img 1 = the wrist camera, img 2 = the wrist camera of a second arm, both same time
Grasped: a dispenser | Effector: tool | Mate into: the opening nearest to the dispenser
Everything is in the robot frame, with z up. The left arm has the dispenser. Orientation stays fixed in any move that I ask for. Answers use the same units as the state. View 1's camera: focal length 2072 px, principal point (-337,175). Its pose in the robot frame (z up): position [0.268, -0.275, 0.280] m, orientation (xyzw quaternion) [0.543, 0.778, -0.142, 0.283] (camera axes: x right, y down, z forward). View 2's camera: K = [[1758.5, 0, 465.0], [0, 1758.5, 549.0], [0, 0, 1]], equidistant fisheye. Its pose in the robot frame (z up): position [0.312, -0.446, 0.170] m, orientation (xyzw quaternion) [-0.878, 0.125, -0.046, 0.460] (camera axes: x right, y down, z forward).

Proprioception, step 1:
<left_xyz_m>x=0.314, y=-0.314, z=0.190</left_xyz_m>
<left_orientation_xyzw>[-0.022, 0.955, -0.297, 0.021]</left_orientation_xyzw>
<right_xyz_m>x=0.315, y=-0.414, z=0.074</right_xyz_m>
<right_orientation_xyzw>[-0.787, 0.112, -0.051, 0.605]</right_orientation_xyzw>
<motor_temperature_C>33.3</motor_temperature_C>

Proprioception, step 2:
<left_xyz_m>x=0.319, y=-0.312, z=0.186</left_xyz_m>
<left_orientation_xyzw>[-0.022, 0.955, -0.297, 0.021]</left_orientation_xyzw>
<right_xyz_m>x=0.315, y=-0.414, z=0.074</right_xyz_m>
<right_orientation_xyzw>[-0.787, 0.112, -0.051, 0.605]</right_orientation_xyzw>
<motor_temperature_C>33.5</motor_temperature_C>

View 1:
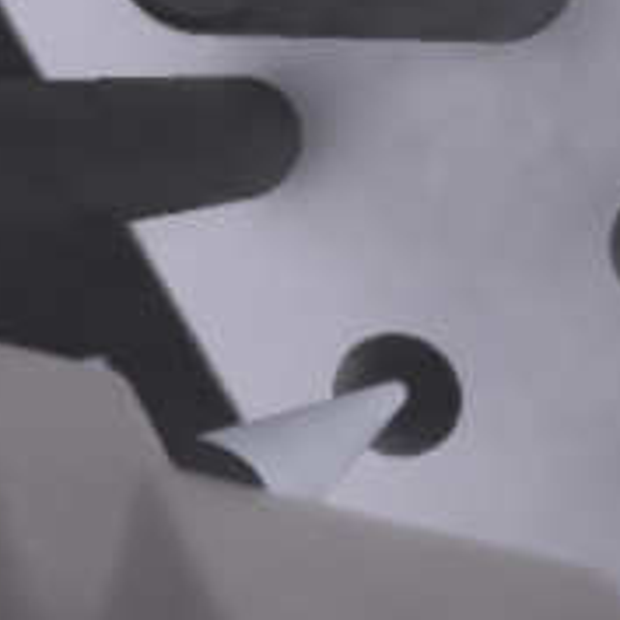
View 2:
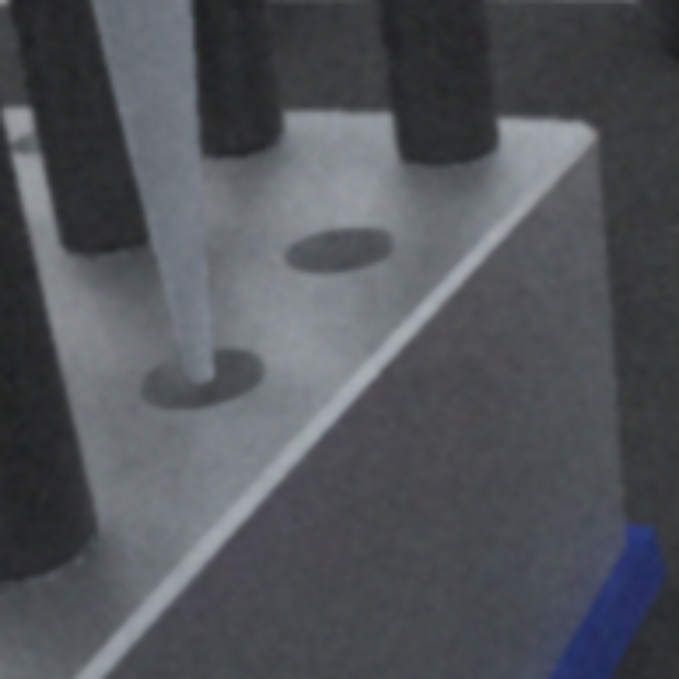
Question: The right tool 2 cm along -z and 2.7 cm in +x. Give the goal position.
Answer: x=0.342, y=-0.414, z=0.054
